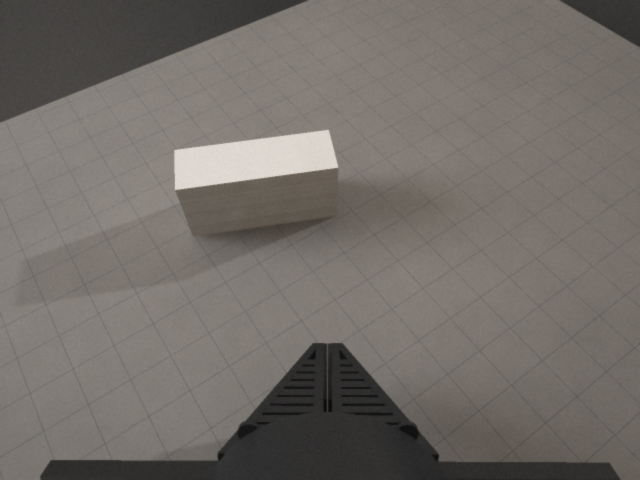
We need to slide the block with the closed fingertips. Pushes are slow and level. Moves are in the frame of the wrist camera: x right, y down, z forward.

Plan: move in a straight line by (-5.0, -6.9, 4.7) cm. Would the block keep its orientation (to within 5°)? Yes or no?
No

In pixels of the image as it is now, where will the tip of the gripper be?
(210, 175)

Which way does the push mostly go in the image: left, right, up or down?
up
